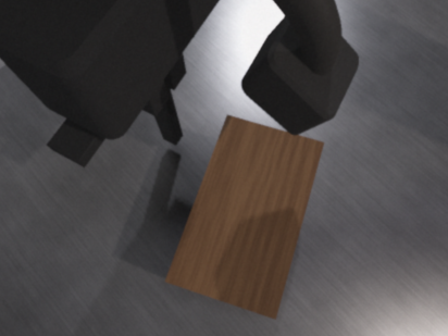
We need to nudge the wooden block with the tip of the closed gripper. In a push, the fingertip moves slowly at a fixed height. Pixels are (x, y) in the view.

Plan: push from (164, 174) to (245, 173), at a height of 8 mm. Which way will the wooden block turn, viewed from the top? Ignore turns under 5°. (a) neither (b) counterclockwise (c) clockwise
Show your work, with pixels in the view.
In the view, it goes mostly right.
The center of mass is at (246, 218). Projected to the push's height, it's at (244, 224).
The push's line passes above the center of mass.
Pushing right, above the center of mass, turns it clockwise.
Answer: c
